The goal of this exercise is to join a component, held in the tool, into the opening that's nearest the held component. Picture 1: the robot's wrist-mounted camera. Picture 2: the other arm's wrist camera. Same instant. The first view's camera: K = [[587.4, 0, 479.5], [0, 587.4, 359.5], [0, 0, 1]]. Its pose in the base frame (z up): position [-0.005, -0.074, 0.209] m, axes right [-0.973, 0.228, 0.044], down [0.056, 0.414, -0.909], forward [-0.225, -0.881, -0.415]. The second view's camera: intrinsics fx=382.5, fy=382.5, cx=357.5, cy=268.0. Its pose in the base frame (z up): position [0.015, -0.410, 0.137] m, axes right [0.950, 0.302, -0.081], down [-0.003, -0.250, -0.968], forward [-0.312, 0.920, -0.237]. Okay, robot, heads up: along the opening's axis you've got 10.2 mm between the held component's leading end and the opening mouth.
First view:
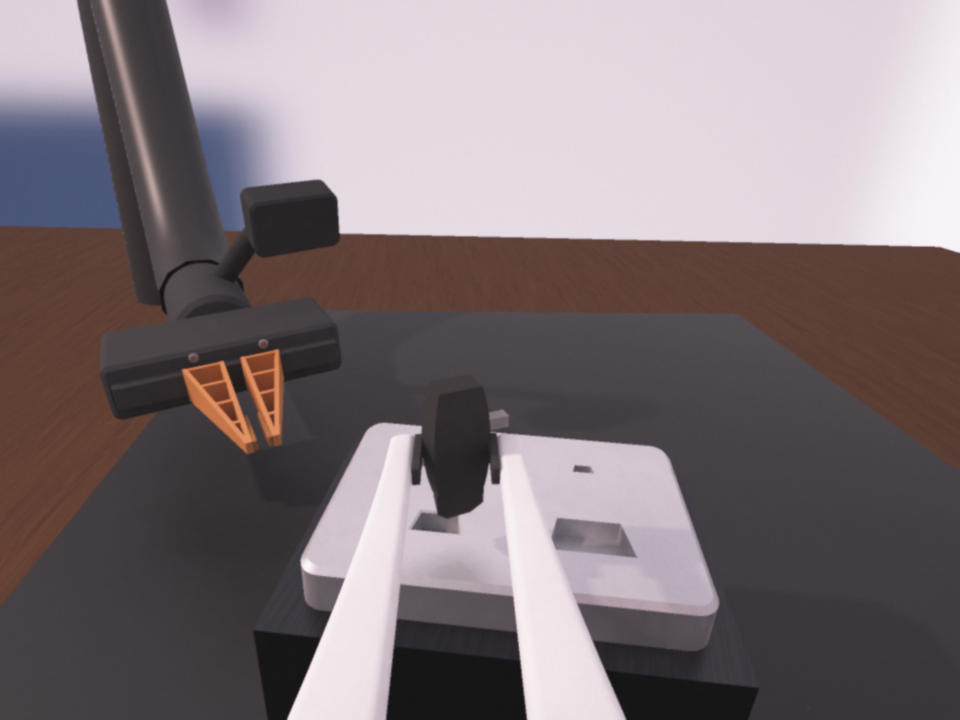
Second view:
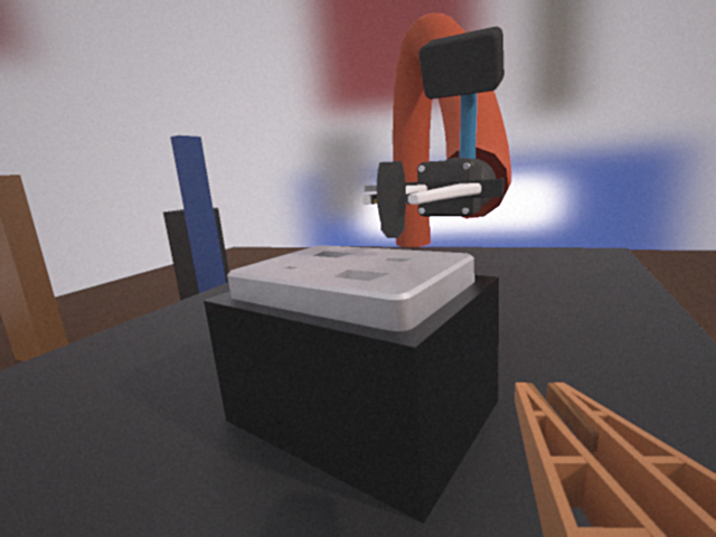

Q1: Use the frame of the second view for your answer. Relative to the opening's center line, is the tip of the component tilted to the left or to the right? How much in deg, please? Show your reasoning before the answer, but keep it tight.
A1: Tip at x=392, y=237
30 mm back along its center line: x=391, y=182
If it were straight, that would be at x=389, y=182
The difference has a component of 1.9 px to the right
At about 1.87 px/mm, that's 1.9 / 1.87 = 1.0 mm
Its top leans asin(1.0 / 30) = 2° that way, so its tip points to the left
Answer: 2° left
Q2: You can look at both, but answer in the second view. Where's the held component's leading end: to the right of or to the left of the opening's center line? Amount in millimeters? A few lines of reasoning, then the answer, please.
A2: Tip at x=392, y=237, opening at x=396, y=259
Gap along the axis ≈ 10.2 mm
Pushed straight in, it lands at x=393, y=255
Its miss has a component of 2.9 px to the left
Scale that way ≈ 1.83 px/mm
Offset = 2.9 / 1.83 = 1.6 mm
Answer: 1.6 mm left
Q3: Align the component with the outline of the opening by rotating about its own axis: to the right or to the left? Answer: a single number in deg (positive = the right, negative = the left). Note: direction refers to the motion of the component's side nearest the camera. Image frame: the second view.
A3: -29
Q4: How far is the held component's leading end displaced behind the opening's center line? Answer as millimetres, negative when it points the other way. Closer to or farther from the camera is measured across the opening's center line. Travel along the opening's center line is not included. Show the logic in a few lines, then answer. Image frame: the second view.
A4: The second view: tip at x=392, y=237, opening at x=396, y=259
The first view: tip at x=455, y=511, opening at x=437, y=521
Let g be the gap along the axis, d the offset away from the second view's camera, and s the offset to the right in the second view
s ≈ -1.6 mm
In the second view it looks 12.0 mm out along the axis: 0.98 g + 0.22 d = 12.0
In the first view it looks 2.7 mm out along the axis: 0.77 g - 0.59 d - 0.25 s = 2.7
Solving: g = 10.1 mm, d = 9.3 mm
Answer: +9.3
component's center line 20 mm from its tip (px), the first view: x=455, y=452
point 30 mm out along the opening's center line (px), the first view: x=439, y=436
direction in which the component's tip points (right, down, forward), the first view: [-0.02, 0.90, 0.43]
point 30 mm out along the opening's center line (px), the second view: x=393, y=202
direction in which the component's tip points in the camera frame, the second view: [0.05, 0.97, 0.23]
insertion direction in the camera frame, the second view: [0.08, 0.97, 0.24]
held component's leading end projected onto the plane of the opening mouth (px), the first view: x=455, y=539
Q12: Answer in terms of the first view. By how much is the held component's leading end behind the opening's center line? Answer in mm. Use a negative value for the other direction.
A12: -7.8
